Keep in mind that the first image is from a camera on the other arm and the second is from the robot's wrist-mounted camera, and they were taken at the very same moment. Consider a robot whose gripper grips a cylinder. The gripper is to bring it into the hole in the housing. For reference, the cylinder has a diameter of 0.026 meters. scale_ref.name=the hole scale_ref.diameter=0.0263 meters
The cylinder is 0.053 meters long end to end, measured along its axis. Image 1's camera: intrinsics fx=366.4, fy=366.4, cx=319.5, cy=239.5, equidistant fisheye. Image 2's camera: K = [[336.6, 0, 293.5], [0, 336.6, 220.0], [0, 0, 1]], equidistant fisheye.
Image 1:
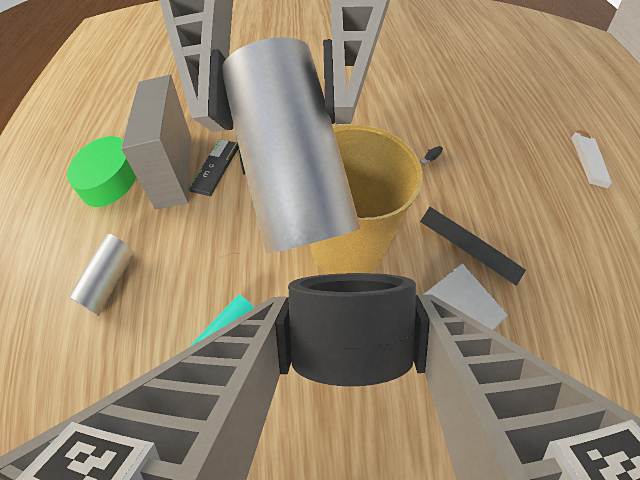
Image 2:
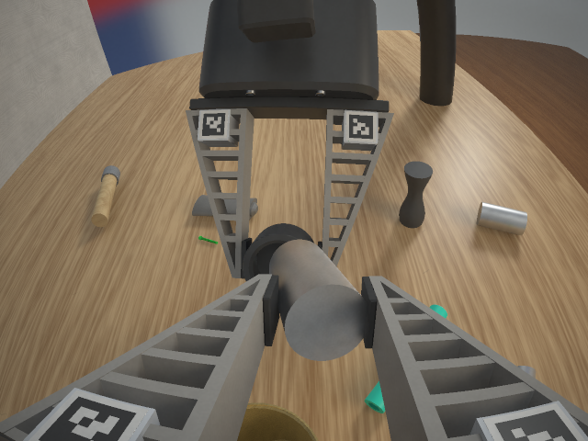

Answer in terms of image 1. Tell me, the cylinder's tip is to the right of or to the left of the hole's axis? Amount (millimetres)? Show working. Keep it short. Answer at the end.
Tip at (313, 240), hole at (351, 281)
Gap along the axis ≈ 12.3 mm
Pushed straight in, it lands at (314, 286)
Its miss has a component of 37.6 px left
Scale that way ≈ 3.6 px/mm
Offset = 37.6 / 3.6 = 10.4 mm
=> 10.4 mm left
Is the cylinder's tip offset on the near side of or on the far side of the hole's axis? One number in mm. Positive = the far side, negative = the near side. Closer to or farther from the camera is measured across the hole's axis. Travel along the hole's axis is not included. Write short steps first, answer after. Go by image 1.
Image 1: tip at (313, 240), hole at (351, 281)
Image 2: tip at (298, 267), hole at (278, 270)
Let g be the gap along the axis, d the offset away from image 1's camera, and s the offset to the right in image 1
s ≈ -10.4 mm
In image 1 it looks 11.1 mm out along the axis: 0.99 g + 0.17 d + 0.01 s = 11.1
In image 2 it looks -3.9 mm out along the axis: 0.36 g + 0.87 d + 0.34 s = -3.9
Solving: g = 12.3 mm, d = -5.5 mm
=> -5.5
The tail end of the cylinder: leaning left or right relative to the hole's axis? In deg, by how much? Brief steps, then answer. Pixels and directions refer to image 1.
Tip at (313, 240)
50 mm back along its center line: (268, 70)
If it were straight, that would be at (309, 64)
The difference has a component of 41.1 px left
At about 3.51 px/mm, that's 41.1 / 3.51 = 11.7 mm
Its tail end leans asin(11.7 / 50) = 14° that way, so its tip points right
=> 14 degrees left
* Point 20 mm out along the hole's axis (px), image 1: (350, 211)
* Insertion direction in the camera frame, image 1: [0.02, 1.00, 0.05]
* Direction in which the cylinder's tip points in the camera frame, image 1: [0.26, 0.97, 0.04]
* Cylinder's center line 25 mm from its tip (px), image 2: (309, 289)
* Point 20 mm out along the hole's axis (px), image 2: (273, 285)
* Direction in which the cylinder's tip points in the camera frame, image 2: [-0.15, -0.19, 0.97]
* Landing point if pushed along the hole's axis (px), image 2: (300, 259)
